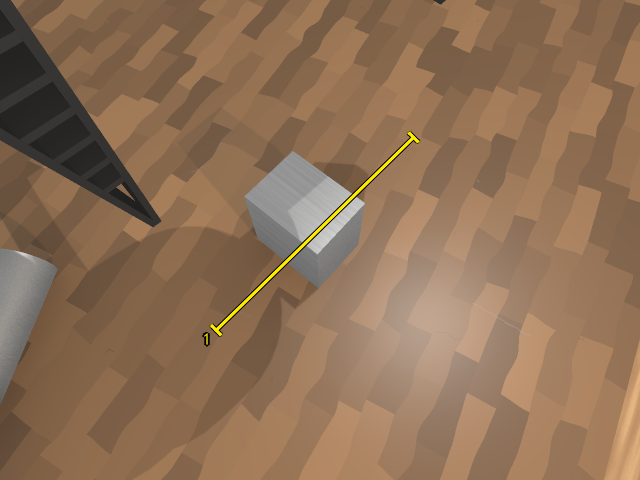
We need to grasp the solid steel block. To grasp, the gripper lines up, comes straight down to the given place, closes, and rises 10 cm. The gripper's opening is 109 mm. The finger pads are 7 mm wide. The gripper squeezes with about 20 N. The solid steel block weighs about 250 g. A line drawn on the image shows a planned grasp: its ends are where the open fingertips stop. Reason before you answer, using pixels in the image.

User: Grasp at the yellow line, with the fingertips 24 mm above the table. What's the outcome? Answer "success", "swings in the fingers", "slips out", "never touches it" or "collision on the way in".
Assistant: Open fingertips: (216, 330) and (413, 137)
Way in: clear.
The fingers overlap it by 12 mm from their tips.
Width at the pads: 25 mm
Once gripped, the pads press on it head-on.
Weight: about 250 g
Center of mass: (306, 222), 8 mm horizontally from the middle of where it's gripped
The pads can hold that.
Answer: success
